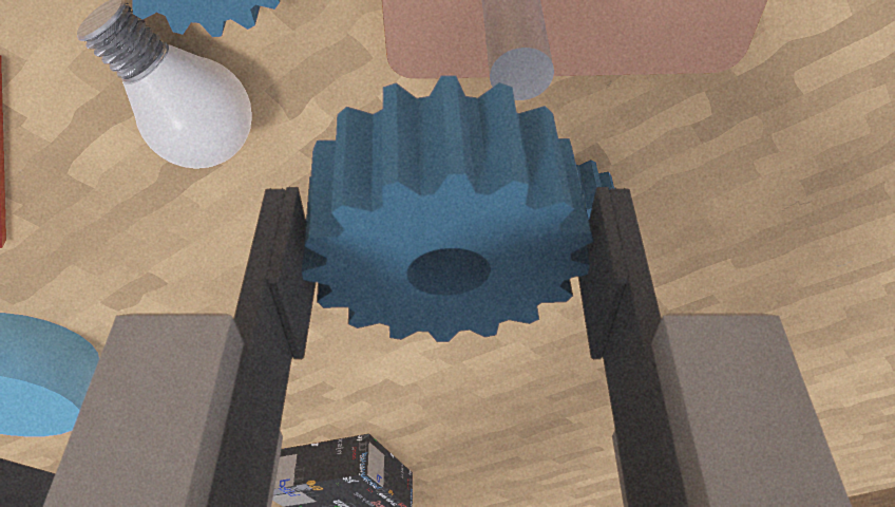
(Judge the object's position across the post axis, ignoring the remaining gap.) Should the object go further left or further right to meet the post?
right
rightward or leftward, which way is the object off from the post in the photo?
leftward
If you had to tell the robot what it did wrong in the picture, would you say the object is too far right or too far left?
I'd say it's too far left.
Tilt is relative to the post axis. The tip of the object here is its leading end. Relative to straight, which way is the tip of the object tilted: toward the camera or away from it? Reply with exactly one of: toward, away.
toward
